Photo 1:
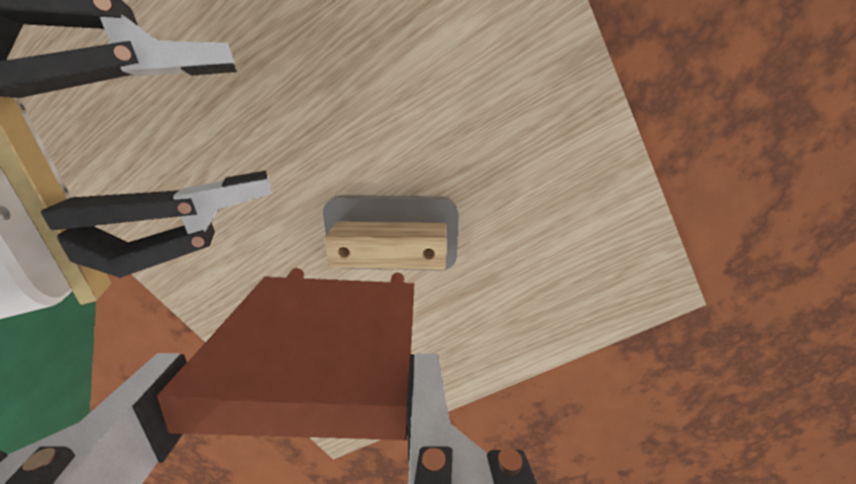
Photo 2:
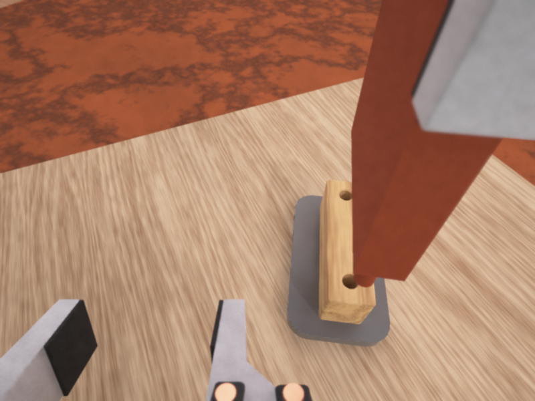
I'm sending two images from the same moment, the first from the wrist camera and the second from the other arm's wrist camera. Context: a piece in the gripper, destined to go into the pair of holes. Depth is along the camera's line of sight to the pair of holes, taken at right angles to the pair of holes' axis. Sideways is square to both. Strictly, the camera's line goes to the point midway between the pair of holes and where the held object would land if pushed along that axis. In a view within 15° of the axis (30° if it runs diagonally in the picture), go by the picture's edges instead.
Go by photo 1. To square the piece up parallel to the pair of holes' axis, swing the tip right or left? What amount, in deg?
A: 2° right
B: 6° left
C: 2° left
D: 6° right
A

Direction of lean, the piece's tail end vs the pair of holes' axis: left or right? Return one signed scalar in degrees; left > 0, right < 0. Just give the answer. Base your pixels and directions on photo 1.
-2

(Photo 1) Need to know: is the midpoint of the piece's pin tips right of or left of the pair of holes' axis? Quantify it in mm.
14 mm left

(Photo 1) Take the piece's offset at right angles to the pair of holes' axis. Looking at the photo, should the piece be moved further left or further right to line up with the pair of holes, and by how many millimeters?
Further right, 14 mm

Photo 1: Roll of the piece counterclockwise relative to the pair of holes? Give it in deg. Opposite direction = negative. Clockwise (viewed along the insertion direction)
-3

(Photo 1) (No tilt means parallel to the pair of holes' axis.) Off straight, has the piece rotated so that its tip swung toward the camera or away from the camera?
Away from the camera

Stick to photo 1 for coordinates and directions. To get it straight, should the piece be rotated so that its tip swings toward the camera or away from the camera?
Toward the camera

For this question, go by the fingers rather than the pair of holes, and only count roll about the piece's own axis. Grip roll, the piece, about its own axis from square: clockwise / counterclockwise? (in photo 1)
Clockwise

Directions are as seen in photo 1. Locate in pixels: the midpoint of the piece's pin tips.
x=348, y=275

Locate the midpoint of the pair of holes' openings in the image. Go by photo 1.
x=385, y=253

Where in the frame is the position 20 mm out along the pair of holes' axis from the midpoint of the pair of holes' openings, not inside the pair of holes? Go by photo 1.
x=380, y=270

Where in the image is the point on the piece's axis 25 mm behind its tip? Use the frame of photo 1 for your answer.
x=335, y=303

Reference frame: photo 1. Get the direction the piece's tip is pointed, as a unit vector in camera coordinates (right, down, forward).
[-0.01, -0.38, 0.92]

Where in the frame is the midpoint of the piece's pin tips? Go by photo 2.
x=361, y=220

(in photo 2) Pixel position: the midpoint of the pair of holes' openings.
x=347, y=233

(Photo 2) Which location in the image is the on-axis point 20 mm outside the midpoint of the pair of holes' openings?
x=358, y=207

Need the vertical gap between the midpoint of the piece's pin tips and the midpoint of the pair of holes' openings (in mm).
30

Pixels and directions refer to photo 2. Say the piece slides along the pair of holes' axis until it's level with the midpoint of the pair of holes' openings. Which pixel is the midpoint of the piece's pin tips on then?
x=344, y=258

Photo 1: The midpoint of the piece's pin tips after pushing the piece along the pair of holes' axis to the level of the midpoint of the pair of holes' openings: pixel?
x=361, y=249
